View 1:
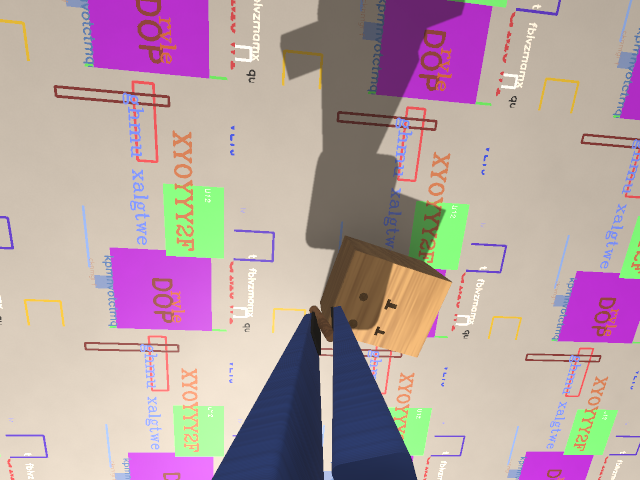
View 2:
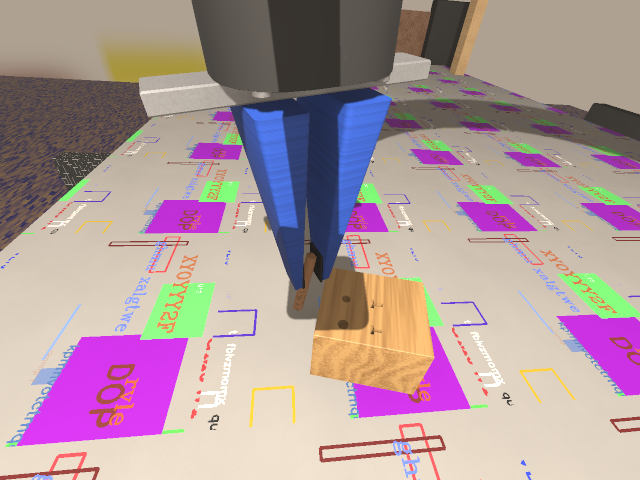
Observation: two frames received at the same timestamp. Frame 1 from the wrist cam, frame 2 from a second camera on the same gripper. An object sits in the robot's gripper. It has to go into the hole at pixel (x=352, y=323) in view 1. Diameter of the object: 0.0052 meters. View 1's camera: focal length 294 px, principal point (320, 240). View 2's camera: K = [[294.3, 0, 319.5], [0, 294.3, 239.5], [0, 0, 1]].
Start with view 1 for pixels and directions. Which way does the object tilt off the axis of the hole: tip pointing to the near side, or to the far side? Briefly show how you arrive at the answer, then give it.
Tip at (313, 309)
30 mm back along its center line: (328, 332)
If it were straight, that would be at (316, 340)
The difference has a component of 3.6 px to the near side
At about 1.98 px/mm, that's 3.6 / 1.98 = 1.8 mm
Its tail end leans asin(1.8 / 30) = 3° that way, so its tip points to the far side
=> far side

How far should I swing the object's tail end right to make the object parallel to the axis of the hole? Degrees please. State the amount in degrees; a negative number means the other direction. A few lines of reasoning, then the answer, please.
Tip at (313, 309)
30 mm back along its center line: (328, 332)
If it were straight, that would be at (316, 340)
The difference has a component of 13.5 px right
At about 2.21 px/mm, that's 13.5 / 2.21 = 6.1 mm
Its tail end leans asin(6.1 / 30) = 12° that way, so its tip points left
=> -12

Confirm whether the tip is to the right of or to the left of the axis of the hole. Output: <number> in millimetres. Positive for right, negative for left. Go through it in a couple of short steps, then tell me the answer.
Tip at (313, 309), hole at (352, 323)
Gap along the axis ≈ 3.4 mm
Pushed straight in, it lands at (313, 307)
Its miss has a component of 34.4 px left
Scale that way ≈ 1.76 px/mm
Offset = 34.4 / 1.76 = 19.5 mm
=> -19.5

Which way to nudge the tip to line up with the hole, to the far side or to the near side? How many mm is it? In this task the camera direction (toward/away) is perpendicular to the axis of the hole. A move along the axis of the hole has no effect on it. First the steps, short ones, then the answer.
View 1: tip at (313, 309), hole at (352, 323)
View 2: tip at (297, 307), hole at (343, 324)
Let g be the gap along the axis, d the offset away from view 1's camera, and s the offset to the right in view 1
s ≈ -19.6 mm
In view 1 it looks -13.7 mm out along the axis: 0.51 g + 0.86 d + 0.09 s = -13.7
In view 2 it looks 3.4 mm out along the axis: 0.59 g - 0.66 d + 0.46 s = 3.4
Solving: g = 3.3 mm, d = -15.8 mm
=> far side, 15.8 mm
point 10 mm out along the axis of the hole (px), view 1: (355, 333)
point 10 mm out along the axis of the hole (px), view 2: (345, 312)
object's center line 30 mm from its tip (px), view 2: (309, 262)
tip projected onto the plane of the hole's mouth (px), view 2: (297, 311)

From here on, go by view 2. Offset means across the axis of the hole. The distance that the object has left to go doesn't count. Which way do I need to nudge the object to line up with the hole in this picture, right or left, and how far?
Right, 24.7 mm

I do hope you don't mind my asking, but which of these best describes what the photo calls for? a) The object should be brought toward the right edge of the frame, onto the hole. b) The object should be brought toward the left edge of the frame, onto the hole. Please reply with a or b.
a
